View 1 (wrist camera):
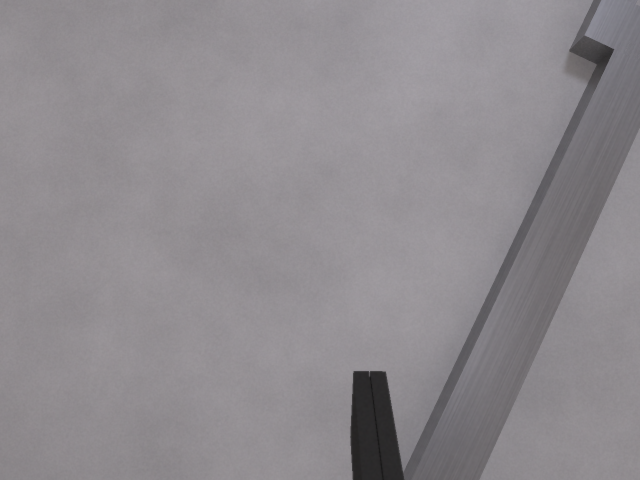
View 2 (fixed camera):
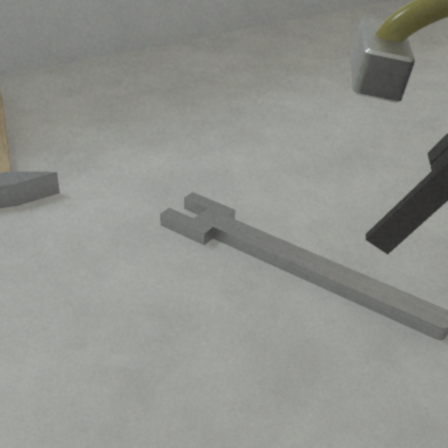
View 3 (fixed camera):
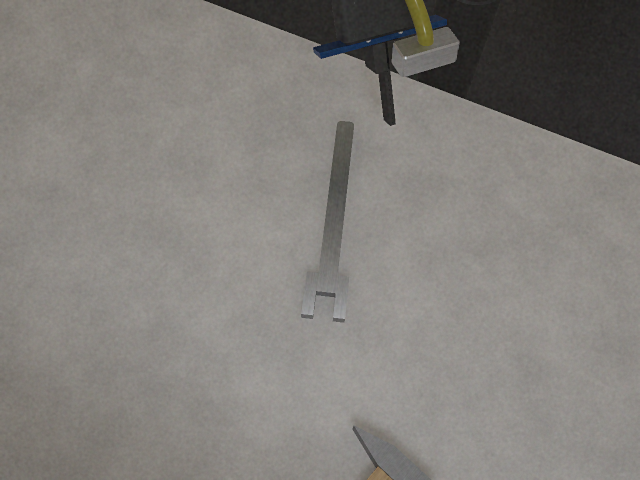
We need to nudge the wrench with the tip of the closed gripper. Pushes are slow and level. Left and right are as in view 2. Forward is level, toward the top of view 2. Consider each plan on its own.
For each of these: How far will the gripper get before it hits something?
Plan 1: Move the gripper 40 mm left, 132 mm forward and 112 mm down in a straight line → About 110 mm
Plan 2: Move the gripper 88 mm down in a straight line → About 82 mm
